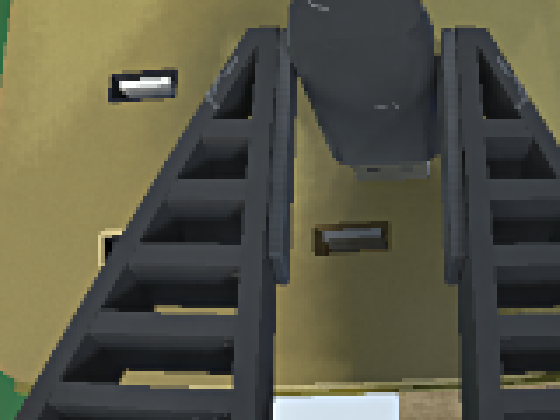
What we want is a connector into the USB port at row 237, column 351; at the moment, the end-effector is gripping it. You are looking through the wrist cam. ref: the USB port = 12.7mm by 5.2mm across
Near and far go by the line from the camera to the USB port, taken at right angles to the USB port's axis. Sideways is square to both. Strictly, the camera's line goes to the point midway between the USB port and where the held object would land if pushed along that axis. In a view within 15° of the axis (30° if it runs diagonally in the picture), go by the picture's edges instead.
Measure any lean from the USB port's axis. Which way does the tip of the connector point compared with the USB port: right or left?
Left

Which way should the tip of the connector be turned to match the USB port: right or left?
Right

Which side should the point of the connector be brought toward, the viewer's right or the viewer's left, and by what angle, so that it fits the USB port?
The viewer's right, 2°

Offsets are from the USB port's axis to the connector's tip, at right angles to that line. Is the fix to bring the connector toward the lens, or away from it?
Toward the lens, 7.0 mm.

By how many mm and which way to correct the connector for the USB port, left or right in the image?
11.2 mm left

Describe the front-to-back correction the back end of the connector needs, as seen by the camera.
Leaning toward the camera
